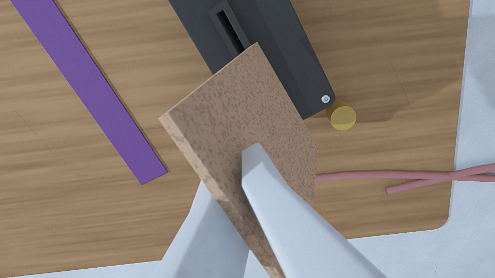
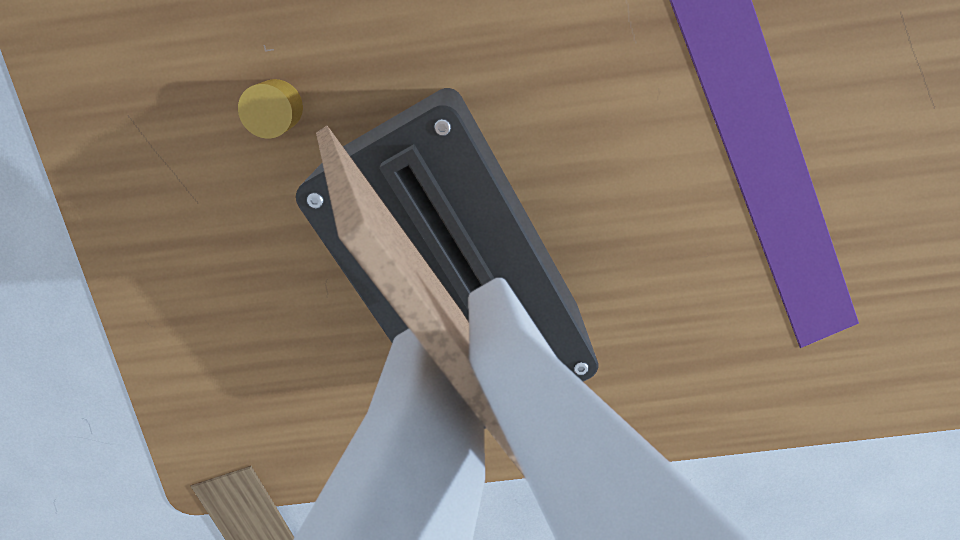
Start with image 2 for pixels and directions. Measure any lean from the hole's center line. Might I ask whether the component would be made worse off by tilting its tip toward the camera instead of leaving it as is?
No

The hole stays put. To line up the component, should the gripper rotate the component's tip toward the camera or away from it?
Rotate the tip 5.8° toward the camera.

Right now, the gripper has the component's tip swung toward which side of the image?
Left

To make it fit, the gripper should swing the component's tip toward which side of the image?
Right

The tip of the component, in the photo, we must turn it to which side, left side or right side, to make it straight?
right

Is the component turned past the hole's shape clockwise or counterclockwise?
counterclockwise

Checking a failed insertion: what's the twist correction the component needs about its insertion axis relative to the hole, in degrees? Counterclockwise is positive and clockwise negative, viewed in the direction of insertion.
-2.8°

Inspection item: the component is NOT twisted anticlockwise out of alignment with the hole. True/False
False

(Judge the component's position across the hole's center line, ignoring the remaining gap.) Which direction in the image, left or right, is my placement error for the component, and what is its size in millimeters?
Left, 19.4 mm

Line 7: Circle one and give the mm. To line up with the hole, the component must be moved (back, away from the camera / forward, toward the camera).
Back, away from the camera, 9.6 mm
